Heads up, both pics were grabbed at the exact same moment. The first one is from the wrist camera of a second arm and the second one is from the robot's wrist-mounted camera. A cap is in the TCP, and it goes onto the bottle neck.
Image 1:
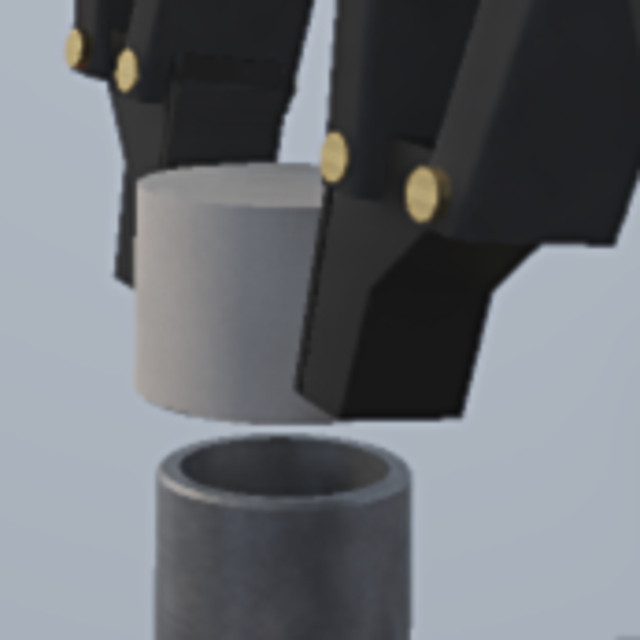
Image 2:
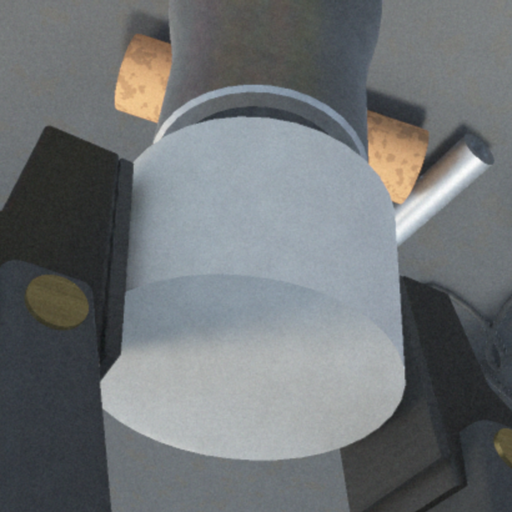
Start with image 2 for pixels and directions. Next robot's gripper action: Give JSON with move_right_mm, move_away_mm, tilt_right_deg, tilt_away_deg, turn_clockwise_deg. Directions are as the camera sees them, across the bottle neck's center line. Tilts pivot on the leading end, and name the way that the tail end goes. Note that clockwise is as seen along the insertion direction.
{"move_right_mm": -0.1, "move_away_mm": 0.0, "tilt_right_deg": 0, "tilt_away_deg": 0, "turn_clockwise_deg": 0}
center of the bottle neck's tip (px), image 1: (284, 465)
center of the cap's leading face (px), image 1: (286, 386)
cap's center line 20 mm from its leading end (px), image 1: (288, 192)
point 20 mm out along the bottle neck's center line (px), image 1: (287, 270)
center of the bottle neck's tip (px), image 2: (258, 181)
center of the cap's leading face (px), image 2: (254, 229)
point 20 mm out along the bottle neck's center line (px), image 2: (245, 309)
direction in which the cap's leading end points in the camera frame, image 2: [0.09, -0.77, 0.63]
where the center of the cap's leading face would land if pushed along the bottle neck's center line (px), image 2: (259, 181)
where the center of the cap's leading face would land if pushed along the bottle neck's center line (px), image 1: (285, 466)
